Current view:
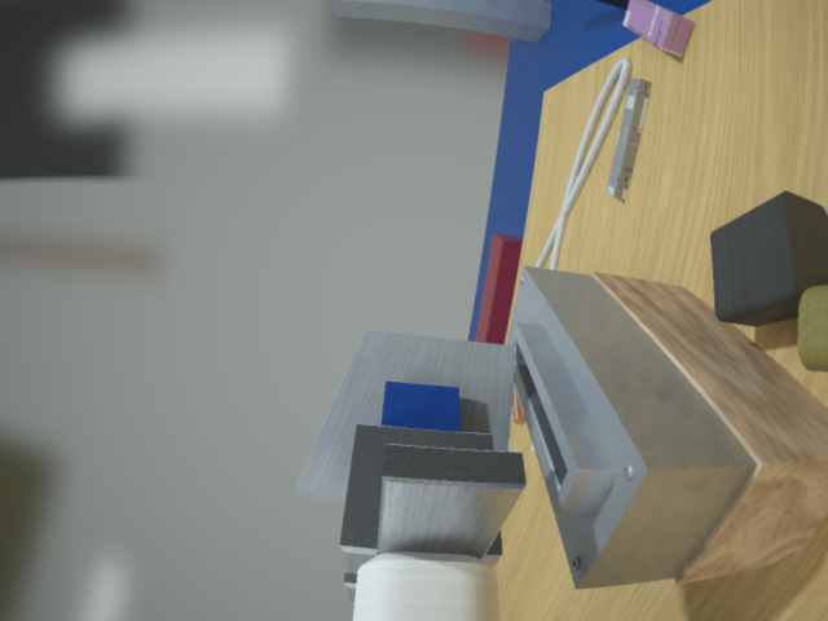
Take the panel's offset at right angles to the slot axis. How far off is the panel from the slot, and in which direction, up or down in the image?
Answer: 8.6 mm down

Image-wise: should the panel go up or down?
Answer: Up

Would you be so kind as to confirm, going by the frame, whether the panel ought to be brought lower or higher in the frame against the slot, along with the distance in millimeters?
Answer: Higher, 8.6 mm

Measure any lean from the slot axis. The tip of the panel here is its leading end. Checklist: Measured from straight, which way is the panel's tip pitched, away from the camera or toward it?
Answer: The tip is pitched 13° toward the camera.

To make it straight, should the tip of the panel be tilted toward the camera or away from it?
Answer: The tip should be tilted 13° away from the camera.

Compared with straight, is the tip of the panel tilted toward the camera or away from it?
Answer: The tip is tilted 13° toward the camera.

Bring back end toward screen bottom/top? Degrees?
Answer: Toward screen bottom, 2°

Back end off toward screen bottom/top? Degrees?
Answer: Toward screen top, 2°
